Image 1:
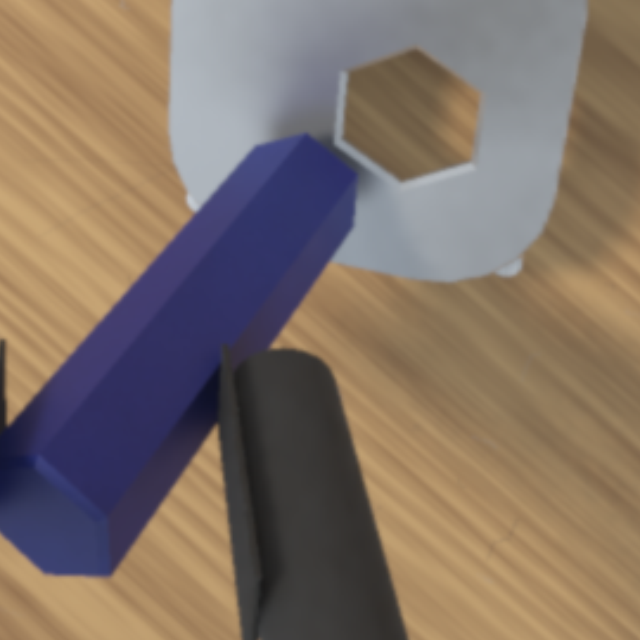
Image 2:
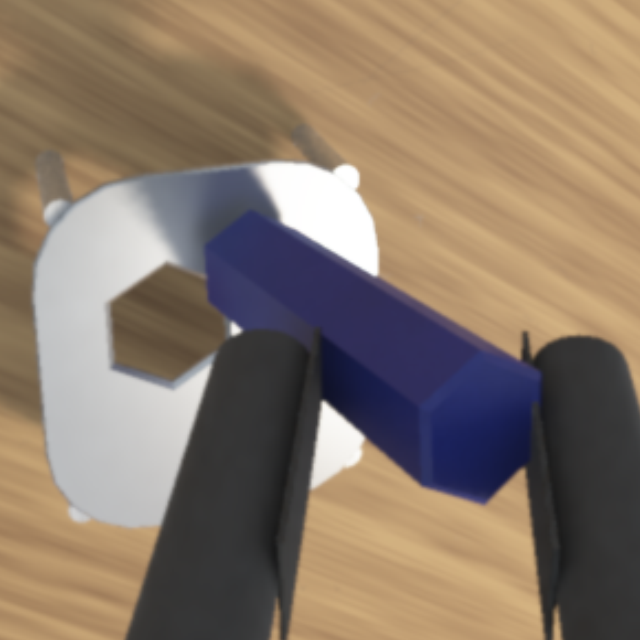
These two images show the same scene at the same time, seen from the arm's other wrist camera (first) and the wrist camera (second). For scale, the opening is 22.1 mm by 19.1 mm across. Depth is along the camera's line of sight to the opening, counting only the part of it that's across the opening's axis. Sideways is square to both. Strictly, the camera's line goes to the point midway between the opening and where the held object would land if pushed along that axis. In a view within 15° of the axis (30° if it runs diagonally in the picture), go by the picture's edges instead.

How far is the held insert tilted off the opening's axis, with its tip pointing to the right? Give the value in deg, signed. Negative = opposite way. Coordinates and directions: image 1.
7

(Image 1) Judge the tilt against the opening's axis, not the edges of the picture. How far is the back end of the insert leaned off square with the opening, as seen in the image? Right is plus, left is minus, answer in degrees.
-7°

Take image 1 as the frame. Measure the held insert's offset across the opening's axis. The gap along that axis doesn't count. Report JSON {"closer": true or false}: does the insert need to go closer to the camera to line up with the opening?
{"closer": true}

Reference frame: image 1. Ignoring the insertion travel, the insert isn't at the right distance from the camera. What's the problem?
It's too far from the camera.

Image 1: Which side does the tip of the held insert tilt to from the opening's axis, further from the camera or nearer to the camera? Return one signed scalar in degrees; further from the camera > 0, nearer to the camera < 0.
-8

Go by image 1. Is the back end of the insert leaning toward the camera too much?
No
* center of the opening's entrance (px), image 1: [407, 120]
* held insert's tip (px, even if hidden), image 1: [306, 182]
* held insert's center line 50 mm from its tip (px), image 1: [143, 390]
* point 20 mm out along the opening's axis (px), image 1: [381, 182]
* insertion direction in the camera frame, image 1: [0.38, -0.39, 0.84]
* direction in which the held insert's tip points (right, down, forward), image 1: [0.52, -0.44, 0.73]
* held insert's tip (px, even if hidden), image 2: [250, 262]
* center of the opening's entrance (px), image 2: [170, 326]
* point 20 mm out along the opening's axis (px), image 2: [191, 382]
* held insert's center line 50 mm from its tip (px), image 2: [392, 363]
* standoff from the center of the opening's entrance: 4.0 mm
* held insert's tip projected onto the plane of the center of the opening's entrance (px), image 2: [245, 253]
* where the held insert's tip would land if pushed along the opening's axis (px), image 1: [312, 170]

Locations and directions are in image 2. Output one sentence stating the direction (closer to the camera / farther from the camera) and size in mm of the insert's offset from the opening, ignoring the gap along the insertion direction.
The insert is 6.0 mm closer to the camera.

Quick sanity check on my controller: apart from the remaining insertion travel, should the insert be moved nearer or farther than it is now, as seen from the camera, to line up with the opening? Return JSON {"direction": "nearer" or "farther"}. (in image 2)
{"direction": "farther"}
